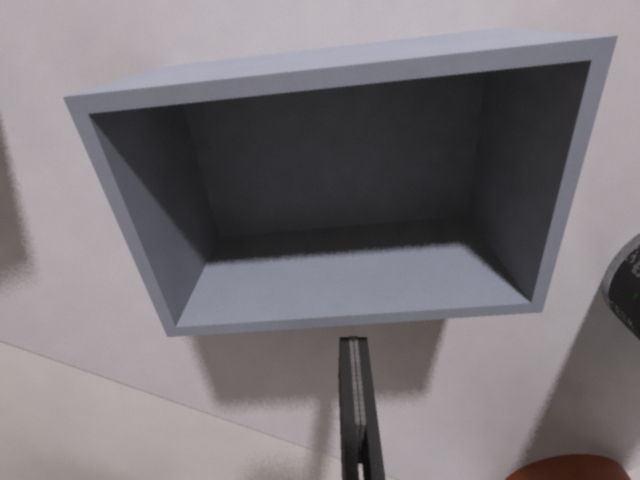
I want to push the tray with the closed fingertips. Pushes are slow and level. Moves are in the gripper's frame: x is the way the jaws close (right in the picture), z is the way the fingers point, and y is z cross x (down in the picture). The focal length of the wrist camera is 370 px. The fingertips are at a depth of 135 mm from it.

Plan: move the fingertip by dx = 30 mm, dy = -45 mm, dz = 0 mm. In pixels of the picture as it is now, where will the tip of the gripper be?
[458, 253]

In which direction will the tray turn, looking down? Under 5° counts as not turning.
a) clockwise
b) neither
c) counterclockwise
c
